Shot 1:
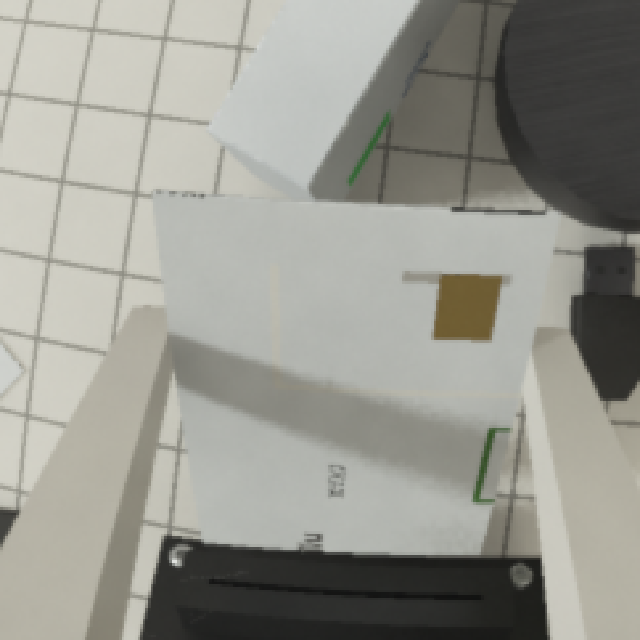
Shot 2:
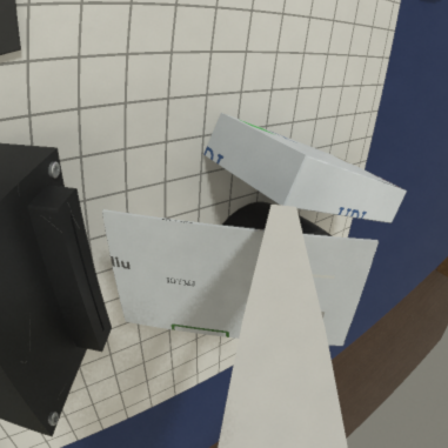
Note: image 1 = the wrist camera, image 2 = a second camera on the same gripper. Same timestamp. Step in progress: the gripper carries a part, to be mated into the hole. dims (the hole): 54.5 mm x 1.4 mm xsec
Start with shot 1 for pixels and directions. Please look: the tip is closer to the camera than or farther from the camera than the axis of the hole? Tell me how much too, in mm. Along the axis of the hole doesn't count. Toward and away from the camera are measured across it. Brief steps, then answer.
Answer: Shot 1: tip at (340, 551), hole at (344, 592)
Shot 2: tip at (114, 272), hole at (87, 280)
Let g be the gap along the axis, d the offset away from shot 1's camera, and s the offset to the right in shot 1
s ≈ -0.5 mm
In shot 1 it looks 8.4 mm out along the axis: 0.48 g + 0.88 d = 8.4
In shot 2 it looks 9.0 mm out along the axis: 0.91 g + 0.26 d + 0.33 s = 9.0
Solving: g = 8.7 mm, d = 4.8 mm
So: farther, 4.8 mm

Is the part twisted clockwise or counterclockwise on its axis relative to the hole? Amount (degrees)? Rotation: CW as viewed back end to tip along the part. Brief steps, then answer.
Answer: Across its tip, its midline runs from (209, 541) to (472, 554)
Matched to the hole, that would run from (210, 537) to (472, 558)
So it's rolled about 2° counterclockwise
So: counterclockwise, 2°

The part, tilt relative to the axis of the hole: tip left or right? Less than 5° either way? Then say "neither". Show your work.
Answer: Tip at (340, 551)
50 mm back along its center line: (347, 387)
If it were straight, that would be at (336, 386)
The difference has a component of 11.4 px right
At about 6.46 px/mm, that's 11.4 / 6.46 = 1.8 mm
Its back end leans asin(1.8 / 50) = 2° that way, so its tip points left
So: neither
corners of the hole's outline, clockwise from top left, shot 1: (214, 578), (477, 594), (477, 600), (213, 584)
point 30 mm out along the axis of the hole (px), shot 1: (342, 513)
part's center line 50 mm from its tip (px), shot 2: (254, 292)
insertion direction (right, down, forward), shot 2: [-0.99, -0.08, -0.07]
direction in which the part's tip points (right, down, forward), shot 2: [-0.99, -0.11, -0.08]
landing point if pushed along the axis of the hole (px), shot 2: (92, 269)
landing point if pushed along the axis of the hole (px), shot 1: (341, 572)
